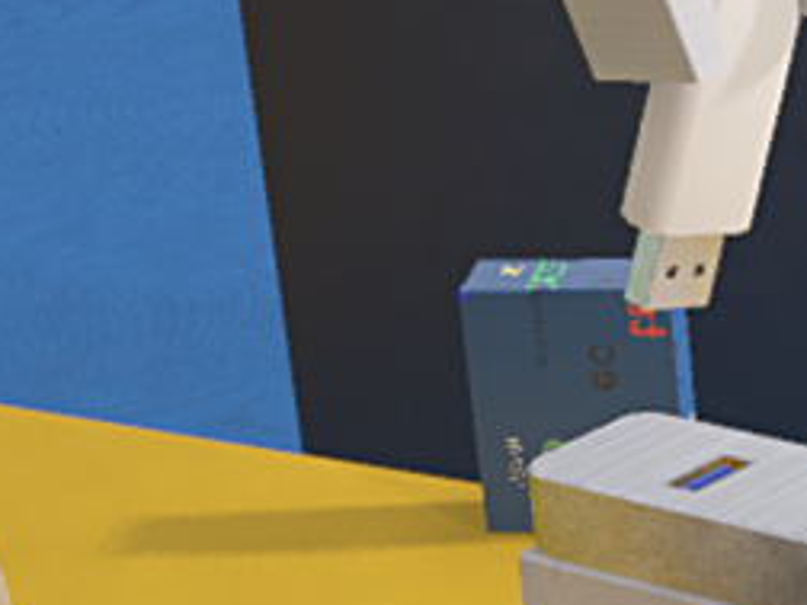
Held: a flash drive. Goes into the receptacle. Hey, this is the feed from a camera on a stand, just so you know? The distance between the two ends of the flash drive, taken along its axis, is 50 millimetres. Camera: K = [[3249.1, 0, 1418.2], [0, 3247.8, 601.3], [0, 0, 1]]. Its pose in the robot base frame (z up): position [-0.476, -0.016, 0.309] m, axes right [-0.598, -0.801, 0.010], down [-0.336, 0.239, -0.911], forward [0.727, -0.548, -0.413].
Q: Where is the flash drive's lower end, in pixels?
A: [665, 302]
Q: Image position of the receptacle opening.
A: [709, 473]
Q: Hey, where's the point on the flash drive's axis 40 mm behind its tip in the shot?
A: [729, 34]
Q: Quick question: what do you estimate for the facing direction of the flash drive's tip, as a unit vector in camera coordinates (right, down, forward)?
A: [-0.30, 0.89, 0.35]
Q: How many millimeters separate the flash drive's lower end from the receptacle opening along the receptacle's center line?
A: 25.3 mm
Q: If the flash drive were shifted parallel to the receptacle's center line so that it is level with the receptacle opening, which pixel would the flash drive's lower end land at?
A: [680, 467]
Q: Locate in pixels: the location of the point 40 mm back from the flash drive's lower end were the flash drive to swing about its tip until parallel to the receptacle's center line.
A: [640, 23]
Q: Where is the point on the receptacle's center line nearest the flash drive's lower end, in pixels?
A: [695, 307]
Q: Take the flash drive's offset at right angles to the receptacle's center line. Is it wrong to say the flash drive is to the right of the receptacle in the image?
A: Yes
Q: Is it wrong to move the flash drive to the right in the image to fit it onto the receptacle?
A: No
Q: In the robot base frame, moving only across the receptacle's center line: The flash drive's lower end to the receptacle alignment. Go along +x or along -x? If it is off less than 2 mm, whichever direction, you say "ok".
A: -x
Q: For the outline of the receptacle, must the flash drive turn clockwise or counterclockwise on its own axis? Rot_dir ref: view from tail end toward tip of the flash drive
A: Counterclockwise
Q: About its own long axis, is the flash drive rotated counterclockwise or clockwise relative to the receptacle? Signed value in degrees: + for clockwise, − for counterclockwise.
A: 7.2
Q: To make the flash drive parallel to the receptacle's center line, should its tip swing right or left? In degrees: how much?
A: Right, 17.1°
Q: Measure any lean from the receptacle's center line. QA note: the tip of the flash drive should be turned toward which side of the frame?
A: Right
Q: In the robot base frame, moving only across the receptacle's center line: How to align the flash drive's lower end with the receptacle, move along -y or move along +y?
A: -y
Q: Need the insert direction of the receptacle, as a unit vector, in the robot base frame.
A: [0.00, 0.00, -1.00]
